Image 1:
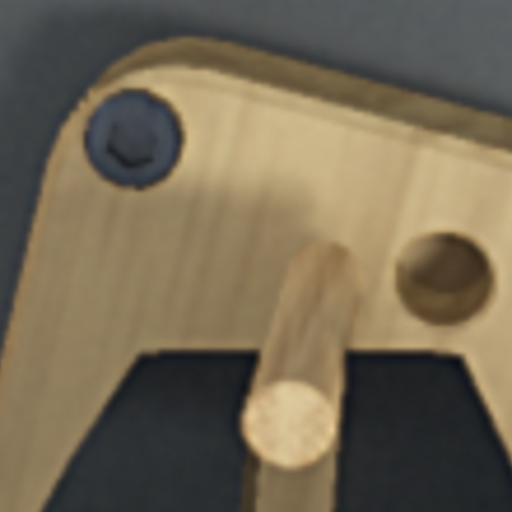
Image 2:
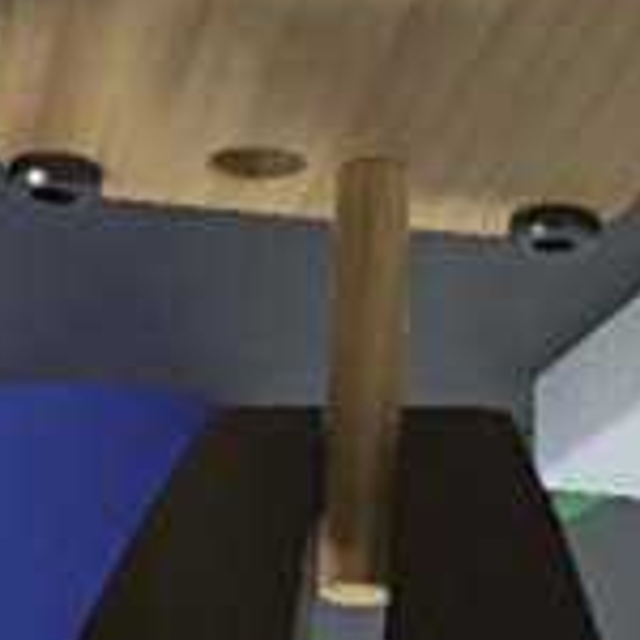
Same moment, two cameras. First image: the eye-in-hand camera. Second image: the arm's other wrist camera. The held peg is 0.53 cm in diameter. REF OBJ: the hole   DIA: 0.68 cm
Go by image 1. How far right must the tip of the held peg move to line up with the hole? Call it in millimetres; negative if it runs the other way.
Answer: 8.0
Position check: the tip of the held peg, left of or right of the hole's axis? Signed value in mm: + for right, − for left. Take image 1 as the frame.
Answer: -8.0
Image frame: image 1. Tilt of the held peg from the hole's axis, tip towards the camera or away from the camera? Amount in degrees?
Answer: 0°
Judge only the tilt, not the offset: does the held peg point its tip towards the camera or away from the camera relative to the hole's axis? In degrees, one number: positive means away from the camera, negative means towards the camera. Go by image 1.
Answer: 0
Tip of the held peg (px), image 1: [326, 277]
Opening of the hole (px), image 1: [443, 281]
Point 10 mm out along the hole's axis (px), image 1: [439, 325]
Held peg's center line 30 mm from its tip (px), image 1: [289, 423]
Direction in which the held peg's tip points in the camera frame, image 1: [0.03, -0.26, 0.96]
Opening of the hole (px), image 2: [258, 166]
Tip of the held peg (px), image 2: [372, 170]
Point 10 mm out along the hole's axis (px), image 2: [251, 301]
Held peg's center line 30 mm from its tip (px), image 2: [360, 590]
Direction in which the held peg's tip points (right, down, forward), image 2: [0.01, -0.94, 0.33]
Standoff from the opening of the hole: 0.2 mm
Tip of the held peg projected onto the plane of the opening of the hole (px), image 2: [372, 168]
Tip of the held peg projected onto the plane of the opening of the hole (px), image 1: [326, 276]
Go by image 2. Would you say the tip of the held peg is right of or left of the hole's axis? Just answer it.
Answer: Right
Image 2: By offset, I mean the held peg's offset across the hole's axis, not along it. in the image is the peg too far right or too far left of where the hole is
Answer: too far right
